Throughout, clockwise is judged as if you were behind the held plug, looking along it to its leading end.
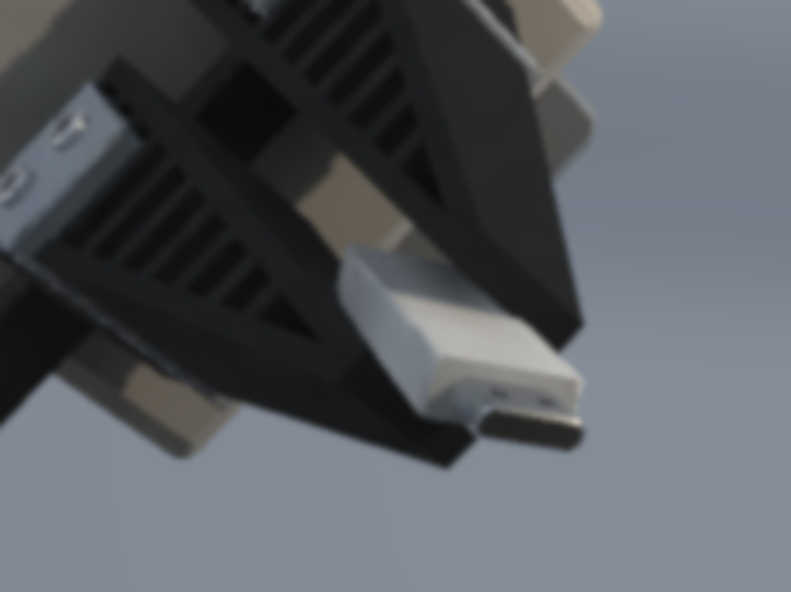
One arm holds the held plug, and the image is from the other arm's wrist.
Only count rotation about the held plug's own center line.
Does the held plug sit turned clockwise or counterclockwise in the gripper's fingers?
clockwise
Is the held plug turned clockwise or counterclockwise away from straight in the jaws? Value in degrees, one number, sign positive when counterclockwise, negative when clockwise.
-30
